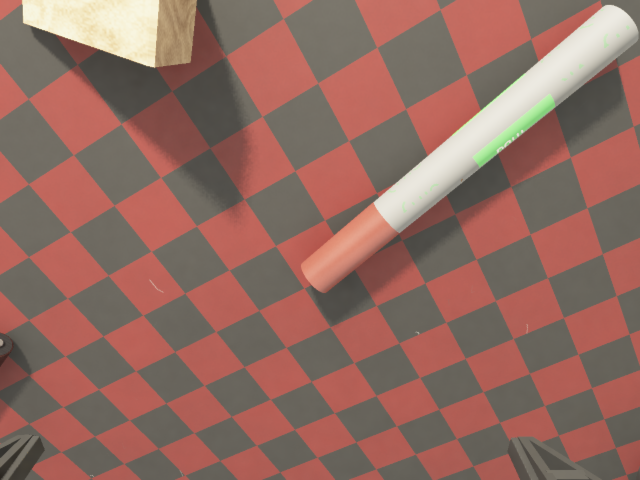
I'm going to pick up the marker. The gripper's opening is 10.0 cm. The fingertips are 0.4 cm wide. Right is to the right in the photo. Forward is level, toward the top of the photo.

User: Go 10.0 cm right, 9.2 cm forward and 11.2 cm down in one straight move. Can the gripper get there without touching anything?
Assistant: No.
